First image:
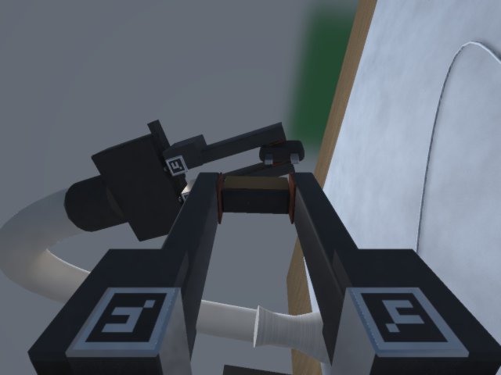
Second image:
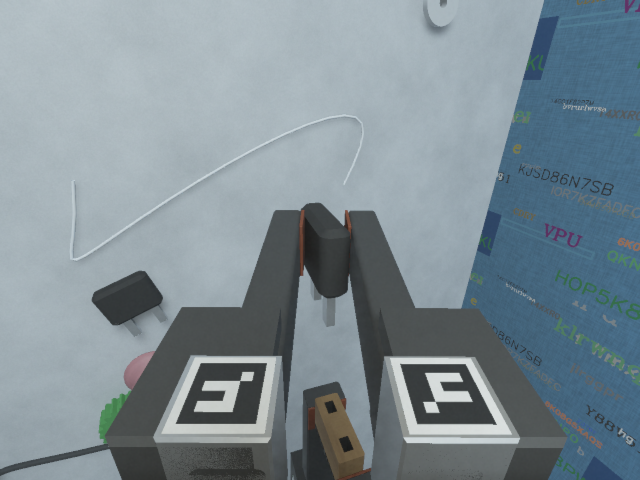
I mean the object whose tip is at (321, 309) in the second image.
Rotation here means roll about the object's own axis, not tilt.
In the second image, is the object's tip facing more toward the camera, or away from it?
away
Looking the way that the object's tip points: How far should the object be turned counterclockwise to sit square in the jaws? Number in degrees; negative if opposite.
-16
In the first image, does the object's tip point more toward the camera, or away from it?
toward
